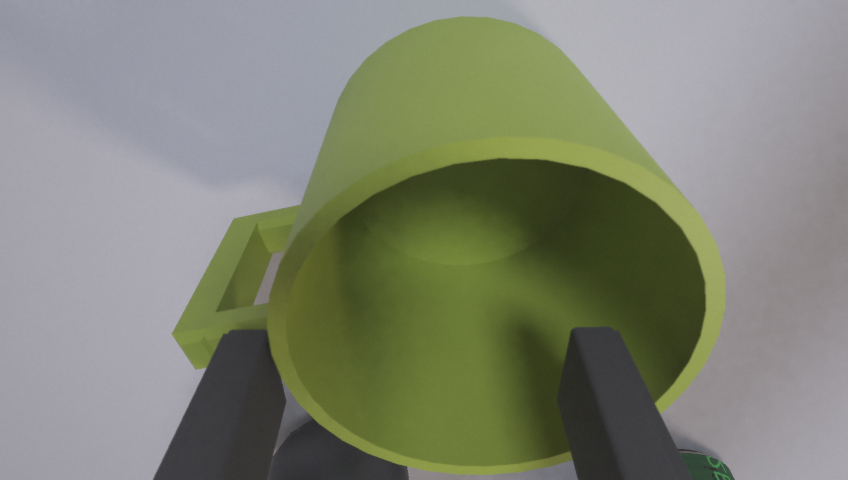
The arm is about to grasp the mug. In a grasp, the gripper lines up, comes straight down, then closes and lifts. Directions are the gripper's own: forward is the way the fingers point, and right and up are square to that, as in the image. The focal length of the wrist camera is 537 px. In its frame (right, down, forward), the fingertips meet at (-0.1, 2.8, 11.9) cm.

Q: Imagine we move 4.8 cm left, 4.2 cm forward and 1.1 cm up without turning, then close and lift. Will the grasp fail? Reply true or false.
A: false
